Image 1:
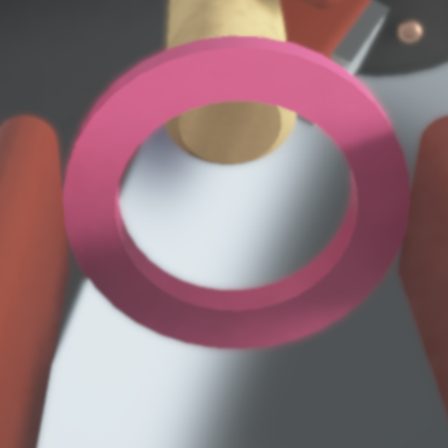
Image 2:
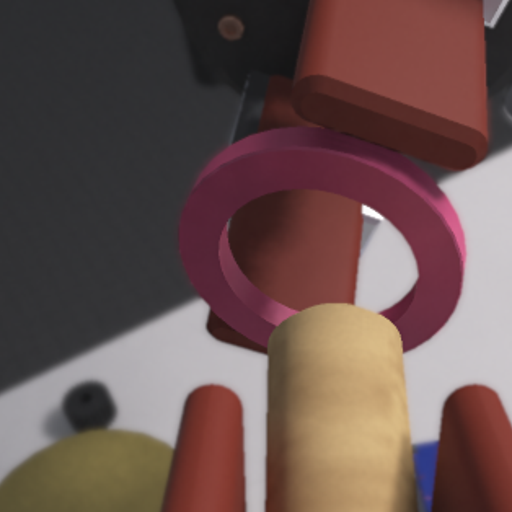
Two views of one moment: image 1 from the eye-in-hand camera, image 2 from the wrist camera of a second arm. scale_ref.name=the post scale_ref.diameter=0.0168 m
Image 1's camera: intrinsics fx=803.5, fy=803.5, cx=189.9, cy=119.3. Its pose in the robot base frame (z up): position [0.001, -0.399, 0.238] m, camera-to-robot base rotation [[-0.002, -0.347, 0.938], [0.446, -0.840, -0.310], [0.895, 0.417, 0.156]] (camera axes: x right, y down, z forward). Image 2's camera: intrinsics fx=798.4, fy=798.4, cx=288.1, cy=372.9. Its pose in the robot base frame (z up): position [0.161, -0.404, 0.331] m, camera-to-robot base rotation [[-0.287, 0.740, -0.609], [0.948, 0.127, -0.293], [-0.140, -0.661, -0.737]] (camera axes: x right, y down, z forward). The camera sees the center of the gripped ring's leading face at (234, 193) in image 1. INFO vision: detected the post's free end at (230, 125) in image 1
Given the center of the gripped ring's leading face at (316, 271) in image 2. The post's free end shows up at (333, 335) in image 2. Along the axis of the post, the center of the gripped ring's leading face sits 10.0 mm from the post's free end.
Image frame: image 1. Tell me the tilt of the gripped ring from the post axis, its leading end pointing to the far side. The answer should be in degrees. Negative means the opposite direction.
+13
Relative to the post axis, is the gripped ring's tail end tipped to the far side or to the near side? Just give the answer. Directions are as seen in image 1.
near side
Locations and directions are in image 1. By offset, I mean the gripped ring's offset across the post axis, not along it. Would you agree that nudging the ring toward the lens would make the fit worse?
No
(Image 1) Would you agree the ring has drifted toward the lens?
No
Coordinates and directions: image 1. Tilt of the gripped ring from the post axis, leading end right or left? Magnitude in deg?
left, 1°
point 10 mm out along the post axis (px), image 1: (232, 178)
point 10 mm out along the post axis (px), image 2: (331, 275)
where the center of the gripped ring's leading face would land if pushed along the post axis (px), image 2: (317, 330)
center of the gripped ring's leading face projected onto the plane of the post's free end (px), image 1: (231, 139)
